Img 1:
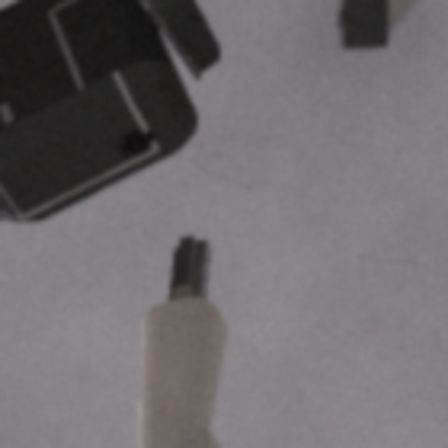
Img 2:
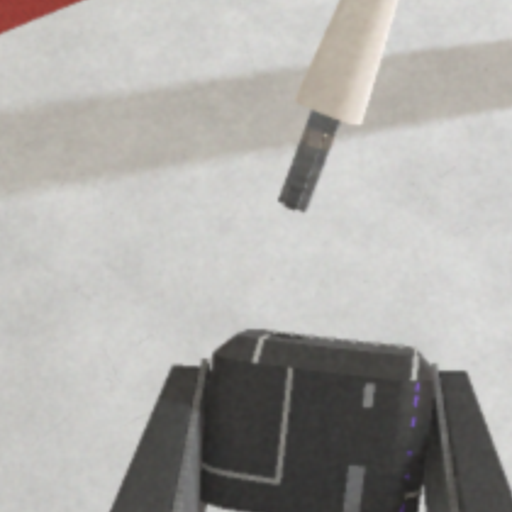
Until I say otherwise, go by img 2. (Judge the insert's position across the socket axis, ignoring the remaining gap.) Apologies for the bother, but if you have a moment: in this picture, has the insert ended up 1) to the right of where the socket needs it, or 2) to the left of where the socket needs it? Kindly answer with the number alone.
2

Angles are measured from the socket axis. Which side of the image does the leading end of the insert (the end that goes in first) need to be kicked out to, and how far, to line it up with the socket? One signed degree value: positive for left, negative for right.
-14°

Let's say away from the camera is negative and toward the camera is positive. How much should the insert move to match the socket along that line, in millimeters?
+1 mm

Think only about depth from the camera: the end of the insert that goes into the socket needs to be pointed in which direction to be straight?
Toward the camera

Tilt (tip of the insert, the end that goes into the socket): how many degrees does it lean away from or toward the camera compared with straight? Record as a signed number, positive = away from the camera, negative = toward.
19°
